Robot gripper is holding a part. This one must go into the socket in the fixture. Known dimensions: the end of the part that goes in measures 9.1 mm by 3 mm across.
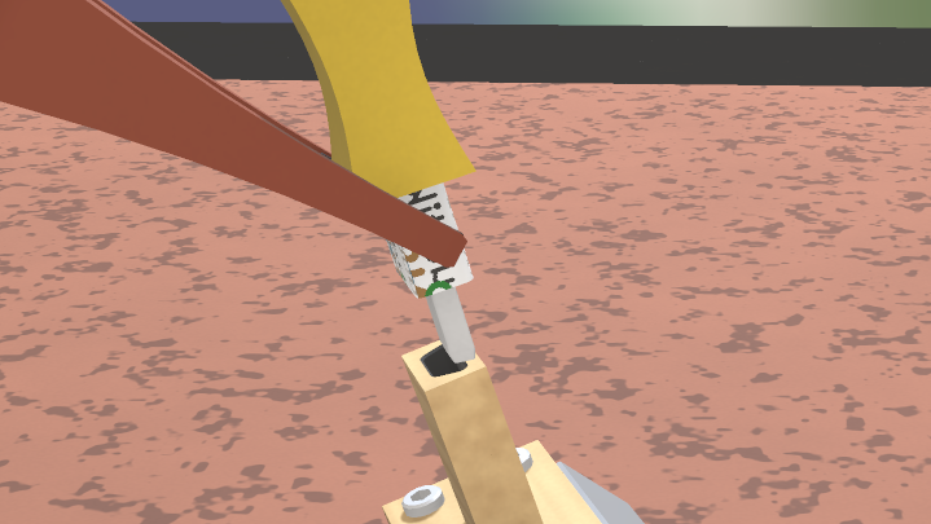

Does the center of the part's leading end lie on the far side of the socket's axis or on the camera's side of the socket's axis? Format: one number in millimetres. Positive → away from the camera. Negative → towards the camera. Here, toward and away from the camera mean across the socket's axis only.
-11.3
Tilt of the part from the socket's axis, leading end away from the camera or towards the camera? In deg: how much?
towards, 4 deg
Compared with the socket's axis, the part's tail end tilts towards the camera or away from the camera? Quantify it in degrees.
away, 4 deg
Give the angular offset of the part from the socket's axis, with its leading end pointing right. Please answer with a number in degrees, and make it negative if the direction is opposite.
-2
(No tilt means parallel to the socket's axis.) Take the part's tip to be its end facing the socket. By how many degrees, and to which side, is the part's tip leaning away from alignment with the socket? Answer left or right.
2 degrees, left
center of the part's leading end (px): x=459, y=354
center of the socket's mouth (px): x=442, y=360
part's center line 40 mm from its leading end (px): x=357, y=38
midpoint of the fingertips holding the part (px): x=439, y=237
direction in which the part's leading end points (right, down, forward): [0.26, 0.90, 0.35]
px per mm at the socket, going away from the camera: 2.9
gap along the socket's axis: 4.7 mm
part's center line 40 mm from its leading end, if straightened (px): x=346, y=46
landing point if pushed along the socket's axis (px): x=471, y=386
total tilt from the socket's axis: 4 deg
